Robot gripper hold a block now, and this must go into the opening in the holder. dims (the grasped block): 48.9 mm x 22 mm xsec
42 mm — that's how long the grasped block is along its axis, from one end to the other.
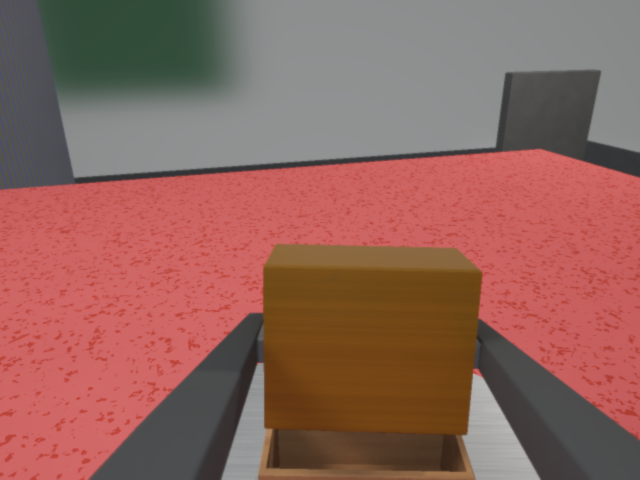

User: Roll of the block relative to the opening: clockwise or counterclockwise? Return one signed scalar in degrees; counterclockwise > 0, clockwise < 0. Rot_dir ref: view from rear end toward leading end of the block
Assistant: 0
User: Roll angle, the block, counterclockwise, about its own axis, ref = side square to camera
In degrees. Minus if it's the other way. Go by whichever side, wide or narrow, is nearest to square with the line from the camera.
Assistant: 5
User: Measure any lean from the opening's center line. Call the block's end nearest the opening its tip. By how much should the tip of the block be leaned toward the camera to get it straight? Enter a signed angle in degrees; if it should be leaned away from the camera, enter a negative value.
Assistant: -10°
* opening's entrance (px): (363, 435)
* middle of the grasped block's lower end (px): (362, 408)
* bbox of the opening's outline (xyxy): [265, 404, 466, 472]
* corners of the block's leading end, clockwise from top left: (276, 384), (444, 390), (464, 435), (266, 428)
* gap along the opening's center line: 9.2 mm
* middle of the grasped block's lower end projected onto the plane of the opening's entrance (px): (361, 434)
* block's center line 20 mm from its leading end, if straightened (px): (364, 344)
